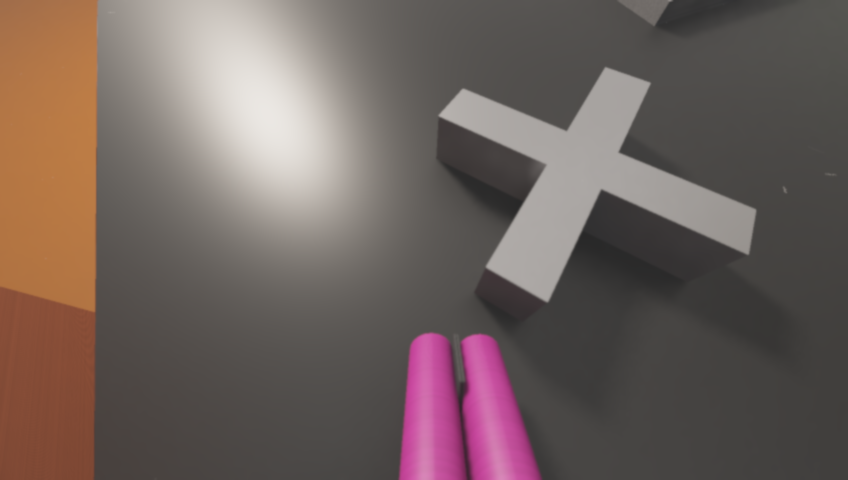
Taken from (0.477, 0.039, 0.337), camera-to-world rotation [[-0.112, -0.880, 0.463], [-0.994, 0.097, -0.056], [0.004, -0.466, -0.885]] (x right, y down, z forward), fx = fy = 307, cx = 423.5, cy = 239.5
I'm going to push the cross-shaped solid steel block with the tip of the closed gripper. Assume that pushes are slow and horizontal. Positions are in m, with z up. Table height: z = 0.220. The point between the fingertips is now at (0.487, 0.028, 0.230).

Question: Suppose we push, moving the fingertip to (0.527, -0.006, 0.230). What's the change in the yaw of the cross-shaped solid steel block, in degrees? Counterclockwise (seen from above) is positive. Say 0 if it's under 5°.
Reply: 0

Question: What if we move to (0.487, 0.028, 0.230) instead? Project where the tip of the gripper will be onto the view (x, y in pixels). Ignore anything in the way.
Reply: (453, 362)

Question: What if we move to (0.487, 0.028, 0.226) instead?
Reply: (453, 363)

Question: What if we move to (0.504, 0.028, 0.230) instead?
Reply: (446, 310)

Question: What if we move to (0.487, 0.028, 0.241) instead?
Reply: (457, 357)
